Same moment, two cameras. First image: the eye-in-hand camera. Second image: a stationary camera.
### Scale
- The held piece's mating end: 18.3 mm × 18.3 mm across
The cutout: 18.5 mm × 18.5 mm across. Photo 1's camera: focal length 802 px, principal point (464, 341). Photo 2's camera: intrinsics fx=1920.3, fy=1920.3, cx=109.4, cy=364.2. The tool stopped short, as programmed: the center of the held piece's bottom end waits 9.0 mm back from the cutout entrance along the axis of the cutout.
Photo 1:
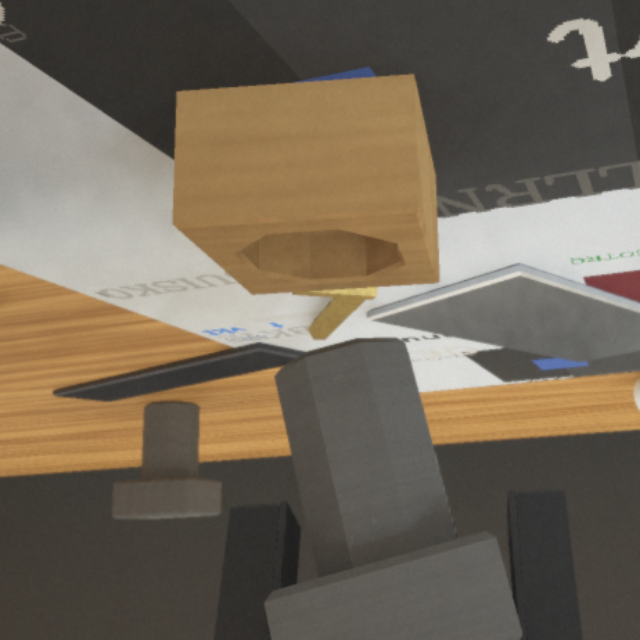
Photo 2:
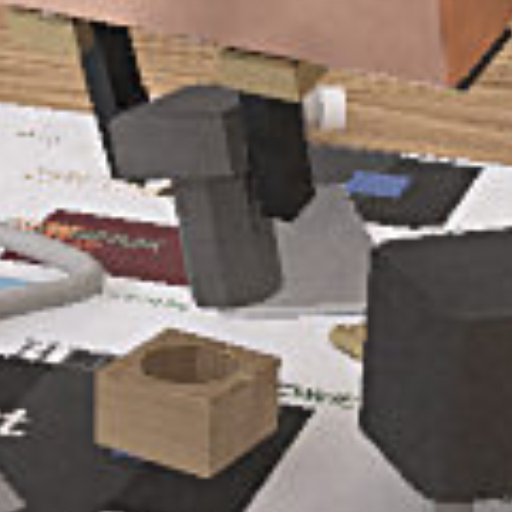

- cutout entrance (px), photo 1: (323, 259)
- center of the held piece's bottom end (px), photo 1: (342, 358)
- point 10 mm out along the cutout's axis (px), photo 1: (323, 338)
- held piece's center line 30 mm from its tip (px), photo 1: (394, 571)
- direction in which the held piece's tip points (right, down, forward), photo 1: [-0.26, -0.94, 0.24]
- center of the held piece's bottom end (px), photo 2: (237, 296)
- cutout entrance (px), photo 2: (189, 362)
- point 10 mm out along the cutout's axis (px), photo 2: (190, 316)
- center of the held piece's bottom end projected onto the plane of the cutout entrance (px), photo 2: (236, 337)
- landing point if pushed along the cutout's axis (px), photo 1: (341, 296)

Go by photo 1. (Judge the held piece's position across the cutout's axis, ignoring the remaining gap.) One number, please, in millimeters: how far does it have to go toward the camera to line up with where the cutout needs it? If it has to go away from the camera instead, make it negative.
+16.4 mm

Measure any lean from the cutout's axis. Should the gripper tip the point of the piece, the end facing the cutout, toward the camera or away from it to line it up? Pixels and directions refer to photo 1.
Toward the camera

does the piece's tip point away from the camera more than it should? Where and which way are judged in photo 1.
yes

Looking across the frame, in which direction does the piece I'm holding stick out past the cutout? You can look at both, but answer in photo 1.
To the right.

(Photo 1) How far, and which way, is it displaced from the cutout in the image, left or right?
2.4 mm right

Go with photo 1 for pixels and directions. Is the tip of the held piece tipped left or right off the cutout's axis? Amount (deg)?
left, 12.2°

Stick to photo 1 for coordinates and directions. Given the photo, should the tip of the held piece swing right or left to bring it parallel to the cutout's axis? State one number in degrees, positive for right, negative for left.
12.2

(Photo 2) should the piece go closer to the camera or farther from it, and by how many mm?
closer to the camera, 13.6 mm

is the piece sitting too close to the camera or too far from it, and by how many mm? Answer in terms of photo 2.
too far from the camera, 13.6 mm
